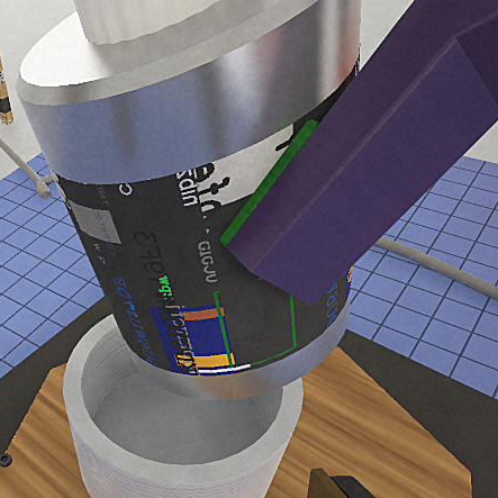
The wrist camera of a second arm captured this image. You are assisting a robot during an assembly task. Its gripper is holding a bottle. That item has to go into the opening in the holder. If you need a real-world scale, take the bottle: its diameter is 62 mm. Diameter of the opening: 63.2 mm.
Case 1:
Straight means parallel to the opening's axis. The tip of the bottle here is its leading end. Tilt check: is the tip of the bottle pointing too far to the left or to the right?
right
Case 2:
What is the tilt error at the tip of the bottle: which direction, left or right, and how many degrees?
Right, 16°
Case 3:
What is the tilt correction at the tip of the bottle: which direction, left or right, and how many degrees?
Left, 16°
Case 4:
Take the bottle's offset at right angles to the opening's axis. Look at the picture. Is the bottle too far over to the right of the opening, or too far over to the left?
right
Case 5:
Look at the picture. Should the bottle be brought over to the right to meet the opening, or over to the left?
left
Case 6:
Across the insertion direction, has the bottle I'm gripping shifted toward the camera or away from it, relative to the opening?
It has shifted away from the camera.
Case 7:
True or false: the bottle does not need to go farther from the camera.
True
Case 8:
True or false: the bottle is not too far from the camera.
False
